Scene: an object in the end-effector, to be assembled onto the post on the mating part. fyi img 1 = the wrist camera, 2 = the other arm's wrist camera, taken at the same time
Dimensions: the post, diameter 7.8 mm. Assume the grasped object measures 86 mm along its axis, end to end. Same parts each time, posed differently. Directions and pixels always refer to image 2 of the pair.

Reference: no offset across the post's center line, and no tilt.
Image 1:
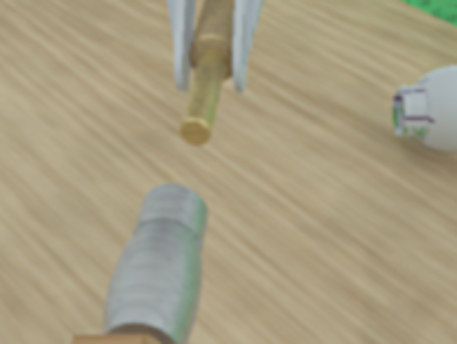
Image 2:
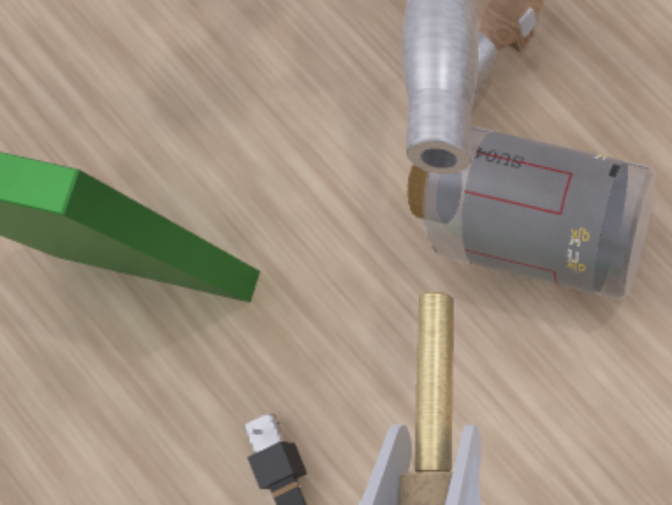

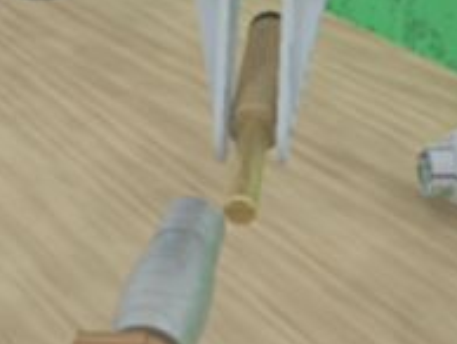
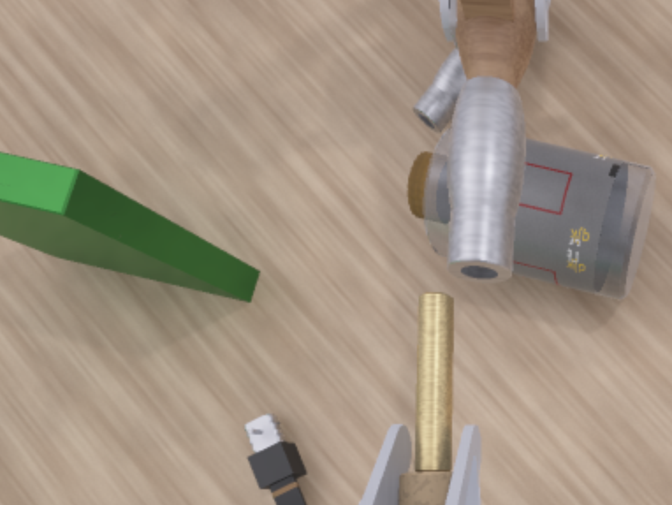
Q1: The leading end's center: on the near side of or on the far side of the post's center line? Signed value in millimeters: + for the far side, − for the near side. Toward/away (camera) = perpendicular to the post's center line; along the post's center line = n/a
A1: -2.3

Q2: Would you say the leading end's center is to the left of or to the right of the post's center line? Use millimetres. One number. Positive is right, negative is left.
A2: 9.3
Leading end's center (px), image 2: [479, 272]
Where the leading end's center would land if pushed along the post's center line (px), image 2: [479, 295]
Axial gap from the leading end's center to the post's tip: 5.4 mm

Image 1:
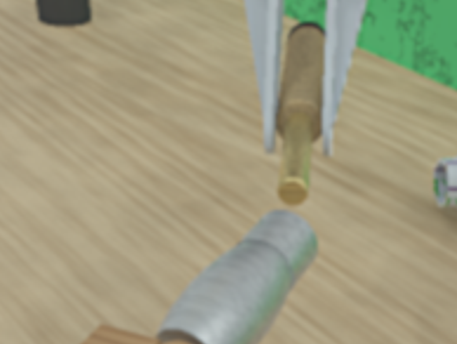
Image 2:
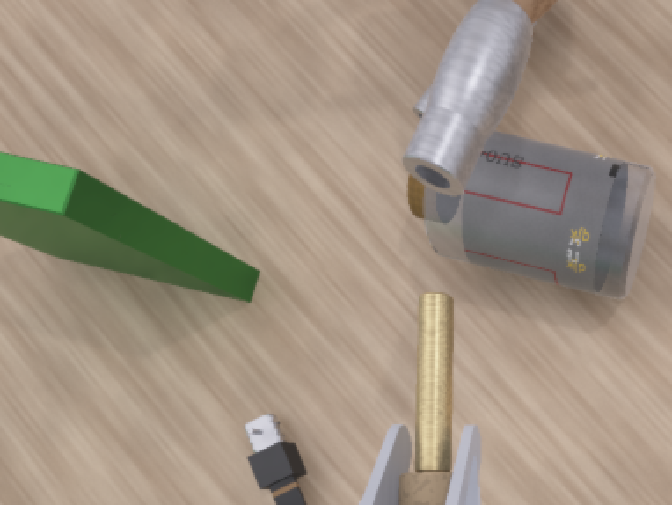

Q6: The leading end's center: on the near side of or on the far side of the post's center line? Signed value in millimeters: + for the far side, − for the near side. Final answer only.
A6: -3.2

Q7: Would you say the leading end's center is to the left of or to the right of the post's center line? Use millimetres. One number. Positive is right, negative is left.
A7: -1.3
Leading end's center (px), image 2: [432, 177]
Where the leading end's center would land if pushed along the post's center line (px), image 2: [430, 291]
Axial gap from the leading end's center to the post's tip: 26.8 mm
